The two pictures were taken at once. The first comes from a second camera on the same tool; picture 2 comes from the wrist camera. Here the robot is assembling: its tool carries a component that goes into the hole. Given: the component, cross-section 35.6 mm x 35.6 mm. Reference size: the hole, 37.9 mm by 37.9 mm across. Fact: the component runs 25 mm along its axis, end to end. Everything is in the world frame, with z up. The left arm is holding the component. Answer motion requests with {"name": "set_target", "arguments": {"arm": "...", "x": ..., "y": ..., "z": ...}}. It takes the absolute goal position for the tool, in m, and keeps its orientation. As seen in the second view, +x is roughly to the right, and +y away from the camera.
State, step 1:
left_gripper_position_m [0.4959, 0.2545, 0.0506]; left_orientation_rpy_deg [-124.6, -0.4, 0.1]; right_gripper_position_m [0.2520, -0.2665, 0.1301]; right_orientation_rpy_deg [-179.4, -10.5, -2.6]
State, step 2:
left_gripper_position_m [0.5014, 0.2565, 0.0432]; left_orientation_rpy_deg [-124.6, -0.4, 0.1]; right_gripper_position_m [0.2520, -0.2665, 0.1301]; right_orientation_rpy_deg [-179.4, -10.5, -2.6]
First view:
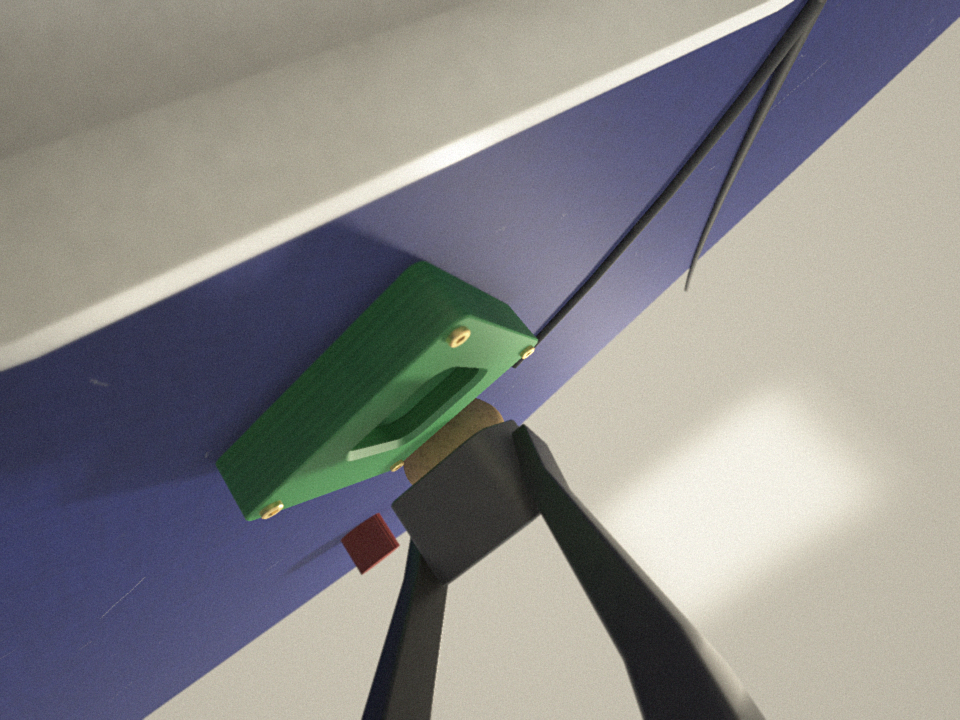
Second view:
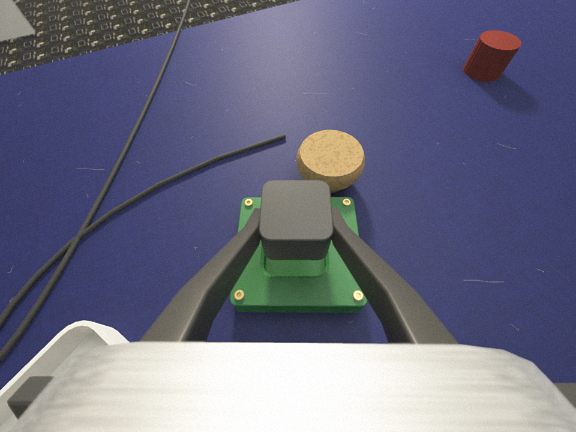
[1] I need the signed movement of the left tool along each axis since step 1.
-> [0.0055, 0.0020, -0.0074]
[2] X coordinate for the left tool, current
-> 0.5014
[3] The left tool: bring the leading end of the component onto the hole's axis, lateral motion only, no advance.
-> {"name": "set_target", "arguments": {"arm": "left", "x": 0.5009, "y": 0.2557, "z": 0.0432}}
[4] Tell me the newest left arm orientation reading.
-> [-124.6, -0.4, 0.1]
